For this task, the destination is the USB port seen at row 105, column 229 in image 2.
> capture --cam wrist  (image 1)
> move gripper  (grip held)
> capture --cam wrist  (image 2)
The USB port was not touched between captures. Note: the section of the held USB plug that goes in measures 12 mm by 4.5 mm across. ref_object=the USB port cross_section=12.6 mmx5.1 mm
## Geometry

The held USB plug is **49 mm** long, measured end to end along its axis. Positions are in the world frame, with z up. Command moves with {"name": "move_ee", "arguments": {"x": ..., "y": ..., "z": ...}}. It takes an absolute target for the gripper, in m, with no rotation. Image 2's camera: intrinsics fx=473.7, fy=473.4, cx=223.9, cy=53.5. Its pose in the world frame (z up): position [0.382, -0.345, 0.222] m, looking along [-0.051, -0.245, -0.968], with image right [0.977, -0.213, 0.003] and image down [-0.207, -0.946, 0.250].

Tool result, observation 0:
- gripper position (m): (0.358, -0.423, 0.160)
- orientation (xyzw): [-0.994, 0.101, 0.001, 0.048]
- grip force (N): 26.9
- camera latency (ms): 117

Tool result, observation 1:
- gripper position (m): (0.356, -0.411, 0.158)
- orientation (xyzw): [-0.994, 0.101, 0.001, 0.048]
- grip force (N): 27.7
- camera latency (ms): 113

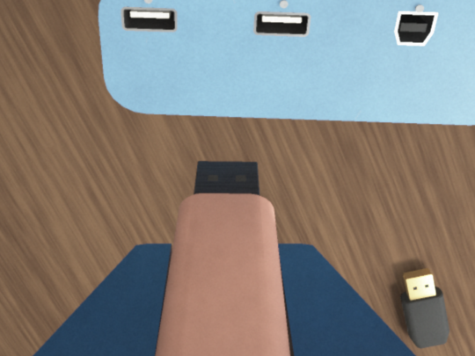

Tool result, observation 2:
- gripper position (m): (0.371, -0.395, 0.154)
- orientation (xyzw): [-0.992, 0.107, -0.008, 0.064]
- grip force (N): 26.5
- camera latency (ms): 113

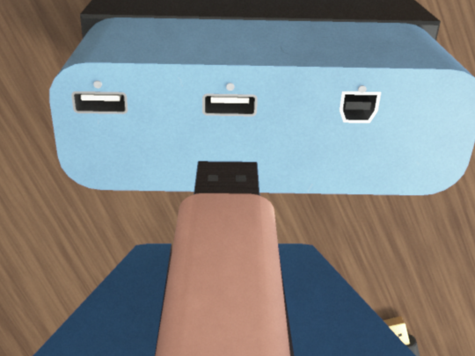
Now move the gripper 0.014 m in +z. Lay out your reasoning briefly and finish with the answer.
Now at (0.371, -0.395, 0.154)
Move by (0.000, 0.000, 0.014)
x: 0.371 + 0.000 = 0.371
y: -0.395 + 0.000 = -0.395
z: 0.154 + 0.014 = 0.168
=> {"name": "move_ee", "arguments": {"x": 0.371, "y": -0.395, "z": 0.168}}
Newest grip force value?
26.5 N
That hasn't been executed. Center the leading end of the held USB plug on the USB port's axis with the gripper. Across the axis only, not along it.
{"name": "move_ee", "arguments": {"x": 0.372, "y": -0.396, "z": 0.154}}
